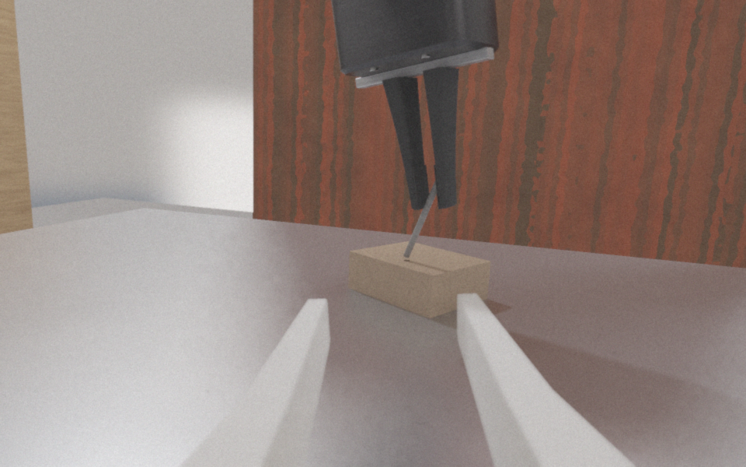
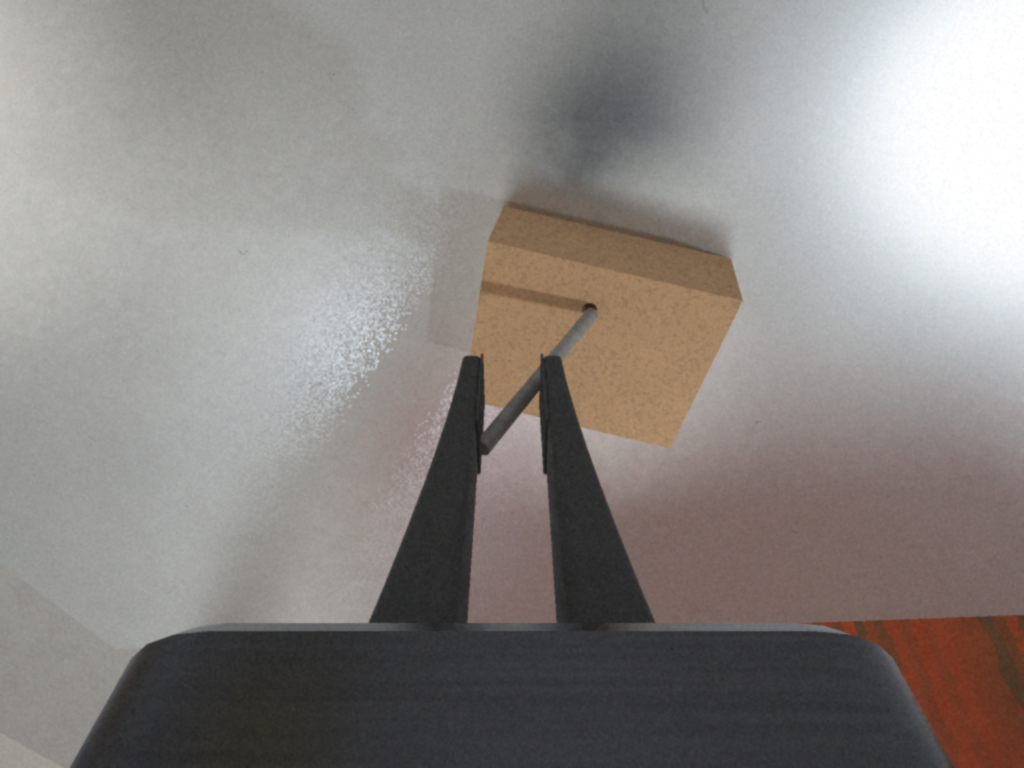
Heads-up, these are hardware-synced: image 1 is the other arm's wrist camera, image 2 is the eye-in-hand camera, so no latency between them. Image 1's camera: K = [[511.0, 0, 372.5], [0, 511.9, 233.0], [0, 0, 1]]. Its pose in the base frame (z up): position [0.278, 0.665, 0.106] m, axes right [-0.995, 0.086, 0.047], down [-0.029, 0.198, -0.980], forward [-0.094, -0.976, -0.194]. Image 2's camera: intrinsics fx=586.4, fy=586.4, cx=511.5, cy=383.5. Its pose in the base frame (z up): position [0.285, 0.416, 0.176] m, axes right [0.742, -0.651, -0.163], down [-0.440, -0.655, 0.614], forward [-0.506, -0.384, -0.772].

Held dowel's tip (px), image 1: (406,256)
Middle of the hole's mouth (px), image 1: (407,260)
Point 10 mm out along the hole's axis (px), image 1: (407,245)
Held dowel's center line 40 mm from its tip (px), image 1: (430,200)
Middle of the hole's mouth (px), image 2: (589,309)
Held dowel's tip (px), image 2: (591,314)
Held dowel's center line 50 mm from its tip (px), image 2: (505,419)
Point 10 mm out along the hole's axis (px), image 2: (587,327)
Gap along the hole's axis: 2.6 mm
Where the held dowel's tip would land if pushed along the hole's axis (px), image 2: (592,309)
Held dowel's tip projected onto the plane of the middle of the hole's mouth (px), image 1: (405,260)

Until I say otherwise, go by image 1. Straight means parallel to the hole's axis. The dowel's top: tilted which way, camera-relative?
Toward the camera.

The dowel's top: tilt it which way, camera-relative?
Away from the camera.

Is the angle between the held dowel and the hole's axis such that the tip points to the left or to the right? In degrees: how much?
Left, 18 degrees

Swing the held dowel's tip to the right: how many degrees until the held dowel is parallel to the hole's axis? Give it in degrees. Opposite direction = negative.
+18
